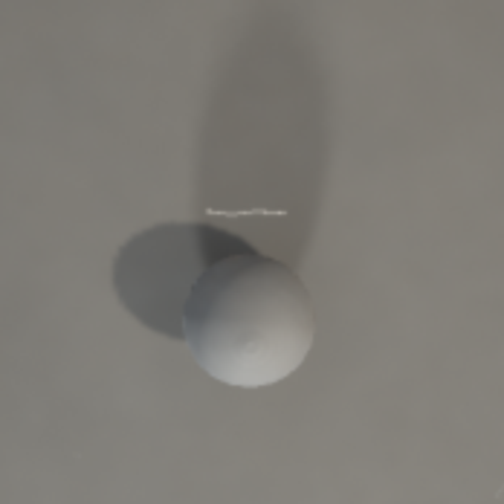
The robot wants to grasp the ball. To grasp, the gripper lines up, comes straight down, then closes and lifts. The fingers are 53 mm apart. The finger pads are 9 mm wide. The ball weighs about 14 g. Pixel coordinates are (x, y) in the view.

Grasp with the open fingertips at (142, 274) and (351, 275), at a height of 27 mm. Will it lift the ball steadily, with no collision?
No.
